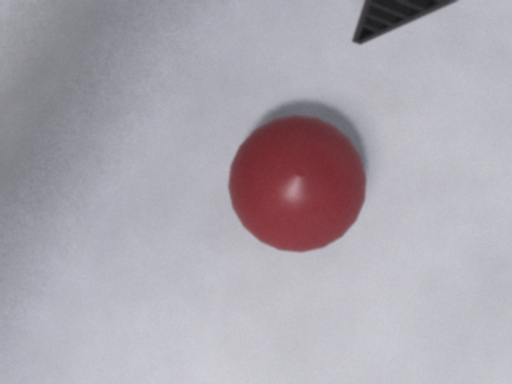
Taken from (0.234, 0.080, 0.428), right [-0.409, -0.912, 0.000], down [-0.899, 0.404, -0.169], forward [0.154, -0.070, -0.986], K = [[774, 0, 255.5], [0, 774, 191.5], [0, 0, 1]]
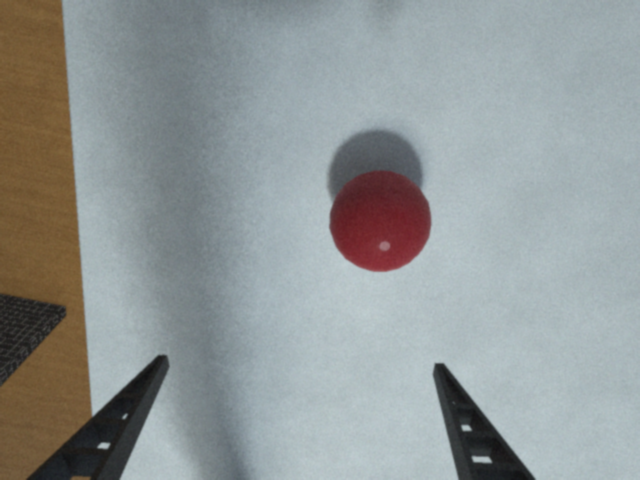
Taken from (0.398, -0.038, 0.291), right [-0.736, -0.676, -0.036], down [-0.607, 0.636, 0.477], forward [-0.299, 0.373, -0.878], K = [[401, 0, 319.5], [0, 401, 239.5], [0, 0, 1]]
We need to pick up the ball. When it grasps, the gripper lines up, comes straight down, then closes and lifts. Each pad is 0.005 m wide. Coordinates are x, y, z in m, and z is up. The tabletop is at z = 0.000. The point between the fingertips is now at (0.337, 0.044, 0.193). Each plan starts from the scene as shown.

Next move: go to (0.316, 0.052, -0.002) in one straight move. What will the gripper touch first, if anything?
The ball

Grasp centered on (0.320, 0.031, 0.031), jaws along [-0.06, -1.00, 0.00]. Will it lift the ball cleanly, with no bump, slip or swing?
No

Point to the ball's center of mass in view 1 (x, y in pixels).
(297, 183)

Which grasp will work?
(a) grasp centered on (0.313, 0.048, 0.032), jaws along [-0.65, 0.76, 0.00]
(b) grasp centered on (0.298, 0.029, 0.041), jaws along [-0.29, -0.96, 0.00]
(b)

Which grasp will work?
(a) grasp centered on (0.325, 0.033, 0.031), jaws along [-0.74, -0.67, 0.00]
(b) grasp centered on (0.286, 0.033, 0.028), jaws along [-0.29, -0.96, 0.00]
(b)

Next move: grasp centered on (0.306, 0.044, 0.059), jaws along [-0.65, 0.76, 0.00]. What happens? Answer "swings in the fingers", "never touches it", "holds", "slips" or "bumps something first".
slips
